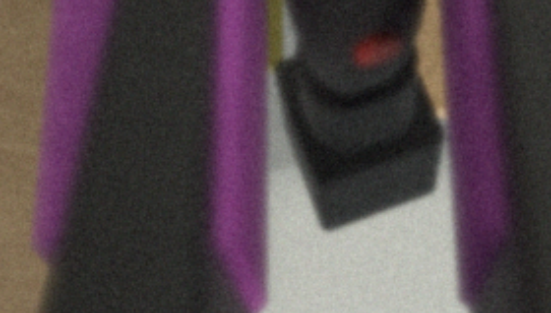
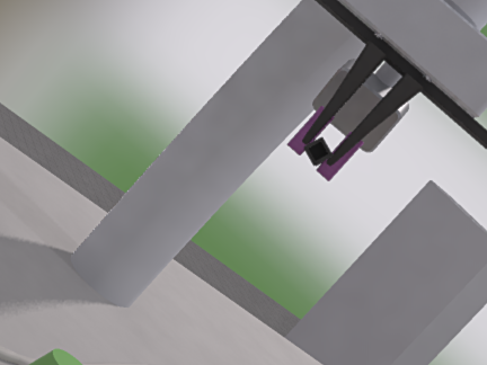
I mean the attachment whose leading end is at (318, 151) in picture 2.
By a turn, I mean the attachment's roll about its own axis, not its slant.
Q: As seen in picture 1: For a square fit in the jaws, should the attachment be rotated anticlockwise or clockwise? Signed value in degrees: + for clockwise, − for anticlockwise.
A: +19
